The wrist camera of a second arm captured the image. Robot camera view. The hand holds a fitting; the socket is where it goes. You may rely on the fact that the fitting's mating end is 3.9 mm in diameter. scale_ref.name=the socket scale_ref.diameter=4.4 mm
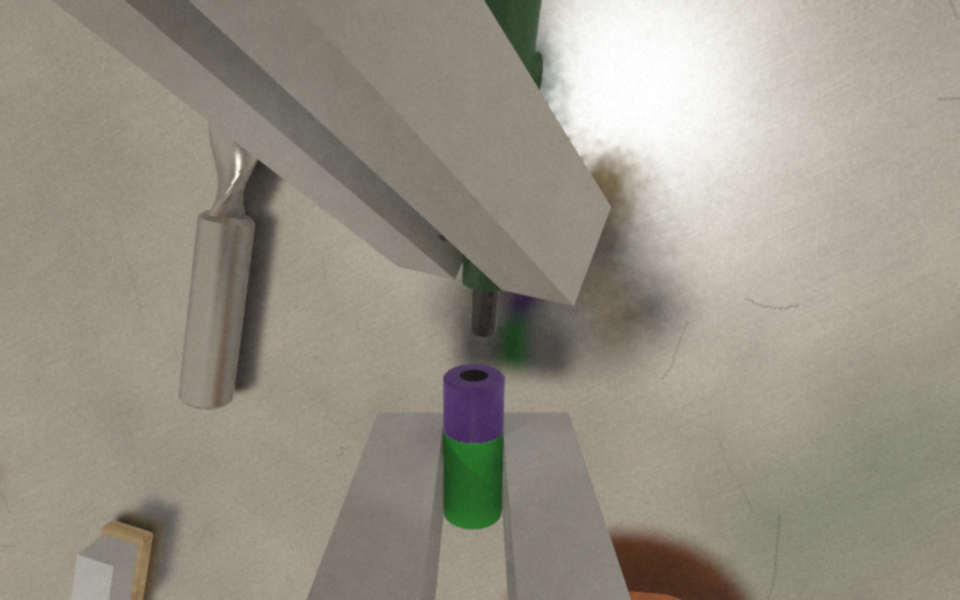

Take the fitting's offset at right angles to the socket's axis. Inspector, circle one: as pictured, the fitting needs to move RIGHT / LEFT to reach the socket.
Left
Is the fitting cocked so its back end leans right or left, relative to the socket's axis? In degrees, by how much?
Right, 3°
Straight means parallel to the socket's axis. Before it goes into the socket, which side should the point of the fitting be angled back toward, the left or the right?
It should be angled back toward the right.
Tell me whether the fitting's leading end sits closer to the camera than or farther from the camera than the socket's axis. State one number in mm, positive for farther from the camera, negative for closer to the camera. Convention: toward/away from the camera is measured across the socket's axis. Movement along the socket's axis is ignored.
0.3
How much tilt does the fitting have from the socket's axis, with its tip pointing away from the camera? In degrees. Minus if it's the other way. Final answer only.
6
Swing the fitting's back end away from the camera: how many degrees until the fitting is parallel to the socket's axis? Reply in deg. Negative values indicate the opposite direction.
6
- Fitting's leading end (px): [482, 331]
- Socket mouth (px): [473, 375]
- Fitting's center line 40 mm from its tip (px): [502, 43]
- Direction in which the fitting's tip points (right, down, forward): [-0.06, 0.91, 0.41]
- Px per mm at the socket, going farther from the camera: 2.7
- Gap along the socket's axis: 7.0 mm
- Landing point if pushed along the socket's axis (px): [482, 374]
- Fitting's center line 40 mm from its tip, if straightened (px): [486, 42]
